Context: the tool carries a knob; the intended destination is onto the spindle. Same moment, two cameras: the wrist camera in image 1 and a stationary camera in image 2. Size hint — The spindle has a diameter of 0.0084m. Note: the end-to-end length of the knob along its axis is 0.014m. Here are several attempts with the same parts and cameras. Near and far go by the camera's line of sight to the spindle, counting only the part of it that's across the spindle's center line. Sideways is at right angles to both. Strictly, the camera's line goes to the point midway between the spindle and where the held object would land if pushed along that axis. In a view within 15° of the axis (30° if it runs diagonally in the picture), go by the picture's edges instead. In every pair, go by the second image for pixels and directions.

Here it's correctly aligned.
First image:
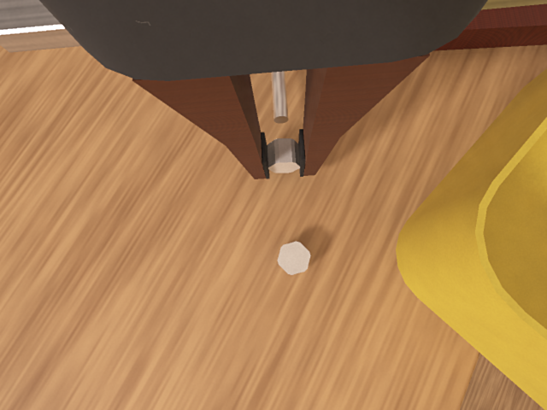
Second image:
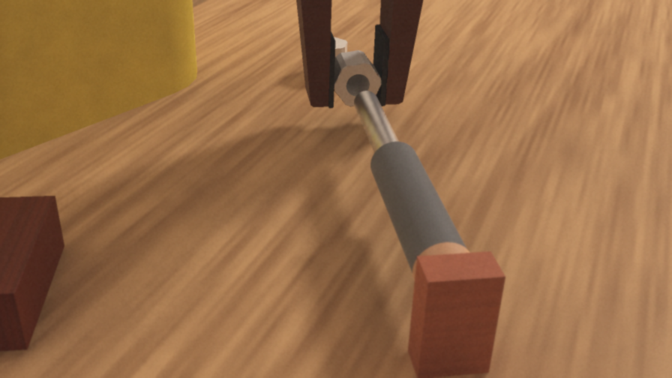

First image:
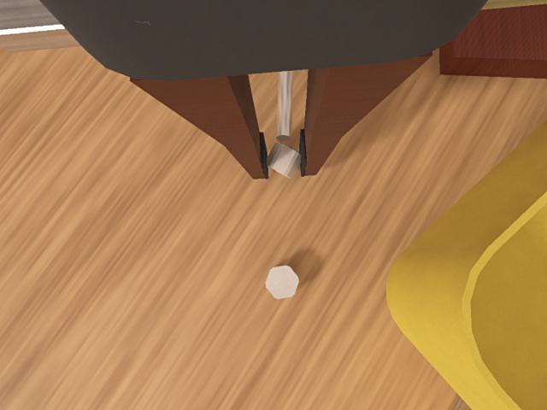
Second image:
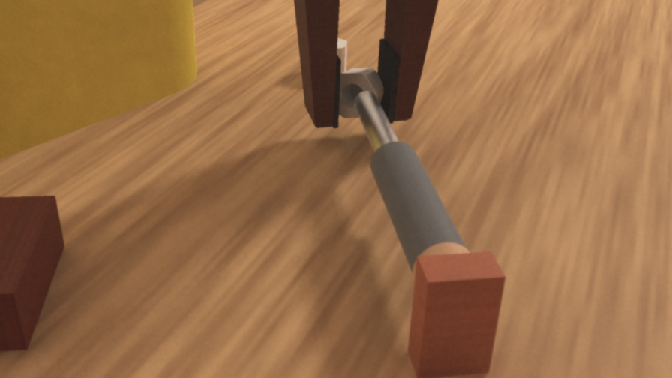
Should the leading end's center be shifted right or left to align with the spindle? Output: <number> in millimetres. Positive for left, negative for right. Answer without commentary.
-3
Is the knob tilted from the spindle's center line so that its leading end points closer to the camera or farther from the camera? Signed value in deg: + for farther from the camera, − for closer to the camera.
-23.3

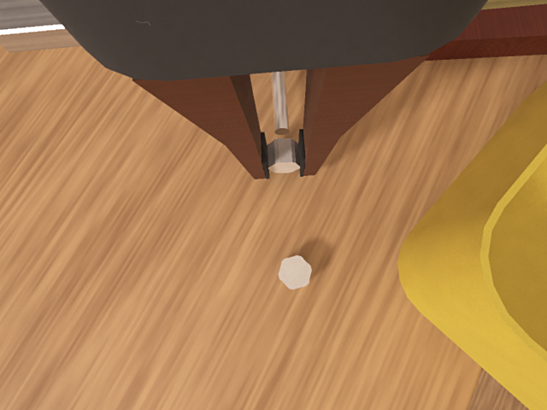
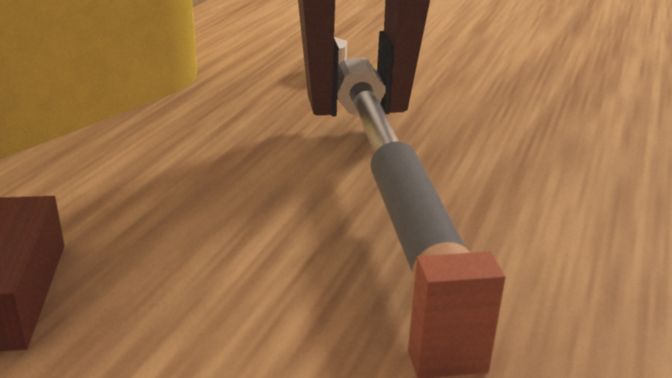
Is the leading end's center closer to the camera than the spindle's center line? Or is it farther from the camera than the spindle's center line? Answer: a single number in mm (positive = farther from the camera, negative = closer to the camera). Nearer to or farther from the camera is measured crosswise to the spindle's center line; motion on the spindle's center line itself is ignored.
0
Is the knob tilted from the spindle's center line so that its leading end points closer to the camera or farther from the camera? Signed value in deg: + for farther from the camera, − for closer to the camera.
+0.1
